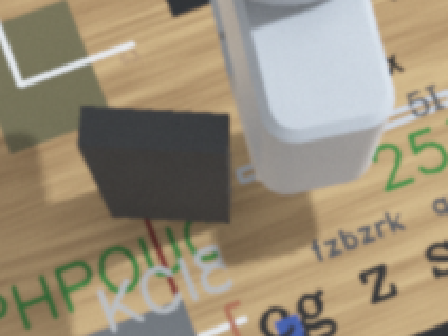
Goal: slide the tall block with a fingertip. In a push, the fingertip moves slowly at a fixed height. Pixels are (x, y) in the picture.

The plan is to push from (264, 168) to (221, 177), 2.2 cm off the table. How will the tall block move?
It slides along with almost no turn.
